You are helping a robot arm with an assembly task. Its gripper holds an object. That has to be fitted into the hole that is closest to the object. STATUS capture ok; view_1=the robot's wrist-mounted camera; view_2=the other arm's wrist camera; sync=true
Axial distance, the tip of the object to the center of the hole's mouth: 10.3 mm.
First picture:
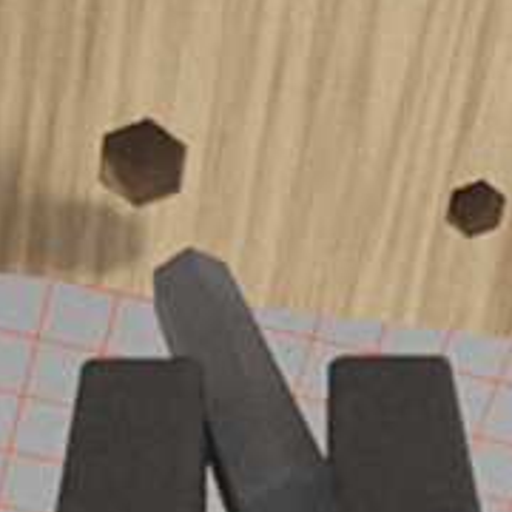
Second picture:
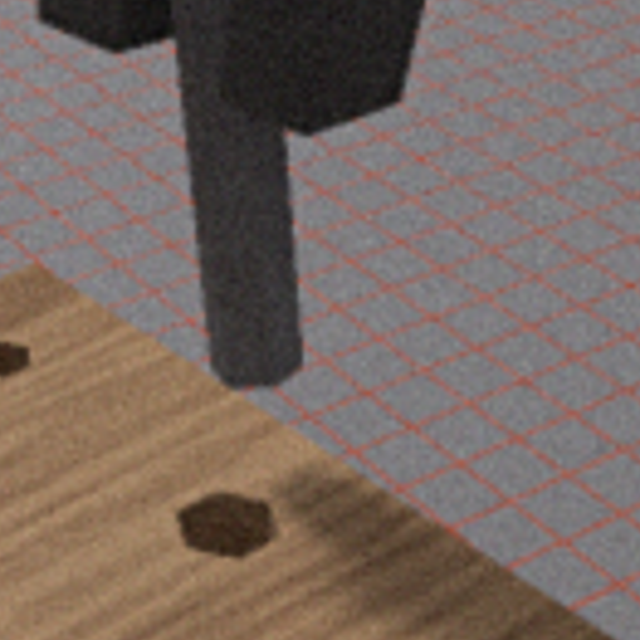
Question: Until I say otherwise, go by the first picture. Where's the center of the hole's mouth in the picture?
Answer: [141, 163]
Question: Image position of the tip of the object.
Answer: [189, 283]
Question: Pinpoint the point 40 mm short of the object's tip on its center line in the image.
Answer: [273, 481]
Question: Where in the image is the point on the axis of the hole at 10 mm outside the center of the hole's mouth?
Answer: [140, 193]
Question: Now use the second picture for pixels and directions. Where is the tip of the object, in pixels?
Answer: [257, 372]
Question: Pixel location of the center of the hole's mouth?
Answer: [228, 523]
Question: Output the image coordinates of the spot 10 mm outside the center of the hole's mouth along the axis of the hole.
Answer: [229, 441]
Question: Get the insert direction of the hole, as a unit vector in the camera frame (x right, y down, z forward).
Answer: [0.03, 0.74, 0.67]
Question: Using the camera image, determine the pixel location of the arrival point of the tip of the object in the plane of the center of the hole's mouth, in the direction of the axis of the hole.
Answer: [255, 456]
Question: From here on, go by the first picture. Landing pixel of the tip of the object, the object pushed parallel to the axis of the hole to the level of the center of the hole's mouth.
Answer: [186, 248]
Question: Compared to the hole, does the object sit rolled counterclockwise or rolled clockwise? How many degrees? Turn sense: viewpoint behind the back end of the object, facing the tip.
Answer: Counterclockwise, 10.4 degrees
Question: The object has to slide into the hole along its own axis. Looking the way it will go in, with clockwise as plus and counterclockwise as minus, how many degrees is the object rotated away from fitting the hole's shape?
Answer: -10.4°
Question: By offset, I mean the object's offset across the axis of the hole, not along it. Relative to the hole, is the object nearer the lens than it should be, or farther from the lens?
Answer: Farther
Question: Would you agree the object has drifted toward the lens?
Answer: No
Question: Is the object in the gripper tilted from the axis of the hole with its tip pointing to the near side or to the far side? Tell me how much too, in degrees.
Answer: Near side, 1.1 degrees
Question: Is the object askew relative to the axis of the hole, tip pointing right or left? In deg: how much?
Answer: Left, 8.3 degrees
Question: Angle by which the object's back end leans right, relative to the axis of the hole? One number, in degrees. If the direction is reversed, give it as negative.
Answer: 8.3
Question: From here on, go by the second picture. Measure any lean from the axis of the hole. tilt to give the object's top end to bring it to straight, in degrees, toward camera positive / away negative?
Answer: +6.0°
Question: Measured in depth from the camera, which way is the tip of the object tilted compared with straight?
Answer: Toward the camera
